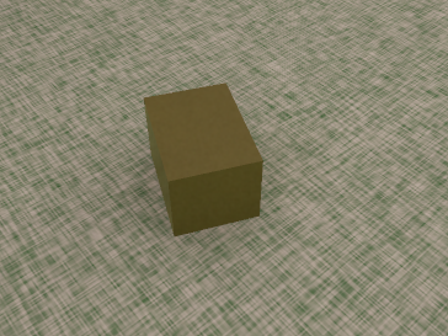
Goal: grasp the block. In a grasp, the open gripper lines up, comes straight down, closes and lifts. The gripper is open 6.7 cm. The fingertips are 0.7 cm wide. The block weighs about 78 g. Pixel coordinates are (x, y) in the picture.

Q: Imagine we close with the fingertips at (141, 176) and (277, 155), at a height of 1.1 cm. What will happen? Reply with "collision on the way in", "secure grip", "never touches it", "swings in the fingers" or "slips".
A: secure grip
